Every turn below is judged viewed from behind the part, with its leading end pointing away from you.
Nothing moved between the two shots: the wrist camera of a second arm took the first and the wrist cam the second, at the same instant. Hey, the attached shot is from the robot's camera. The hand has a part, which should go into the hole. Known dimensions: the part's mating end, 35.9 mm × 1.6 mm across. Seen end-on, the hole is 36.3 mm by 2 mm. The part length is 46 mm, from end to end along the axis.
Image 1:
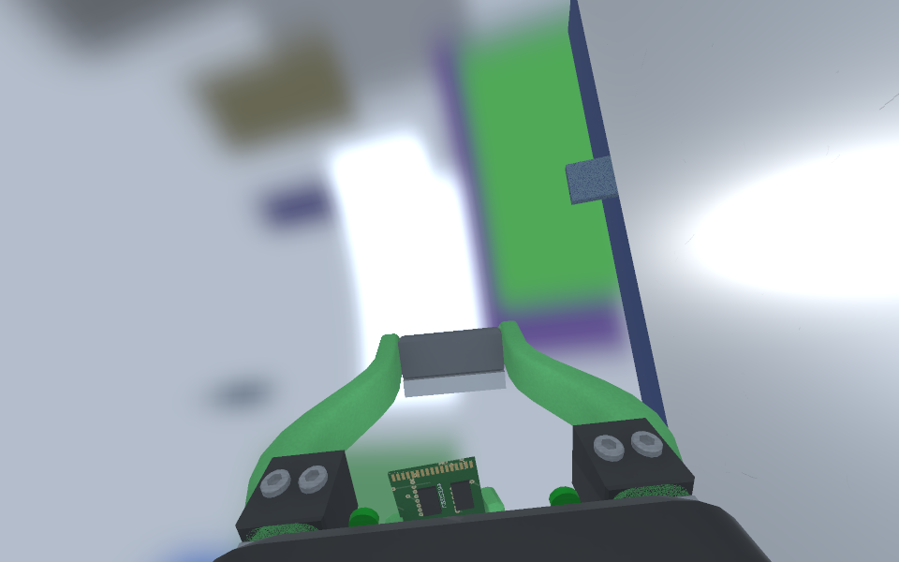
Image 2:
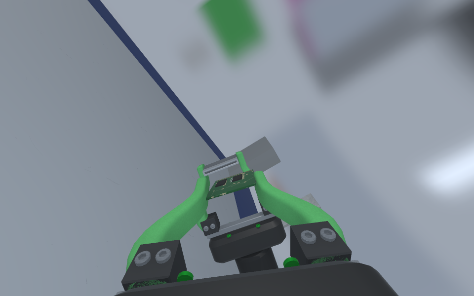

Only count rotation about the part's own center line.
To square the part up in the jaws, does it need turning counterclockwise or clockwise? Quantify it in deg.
clockwise, 12 degrees
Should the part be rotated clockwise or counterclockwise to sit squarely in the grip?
clockwise
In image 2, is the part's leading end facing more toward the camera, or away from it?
away
